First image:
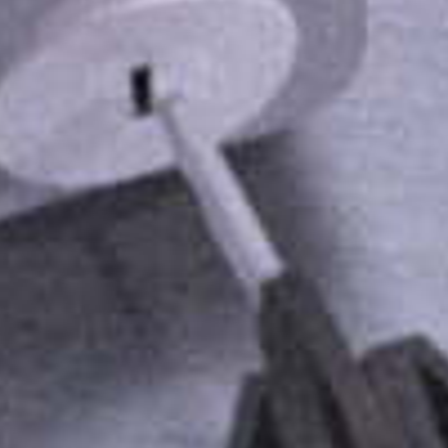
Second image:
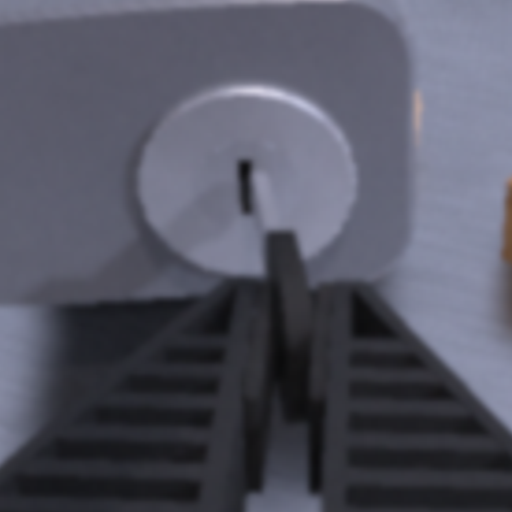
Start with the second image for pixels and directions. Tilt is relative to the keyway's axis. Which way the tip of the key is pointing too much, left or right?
It points too much to the left.
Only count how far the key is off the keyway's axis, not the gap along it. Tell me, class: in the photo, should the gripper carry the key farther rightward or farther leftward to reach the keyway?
It should carry it farther leftward.
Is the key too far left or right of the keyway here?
right
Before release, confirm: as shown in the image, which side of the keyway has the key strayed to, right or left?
Right
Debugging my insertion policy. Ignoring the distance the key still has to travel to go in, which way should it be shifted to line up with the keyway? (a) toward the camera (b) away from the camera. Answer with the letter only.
b
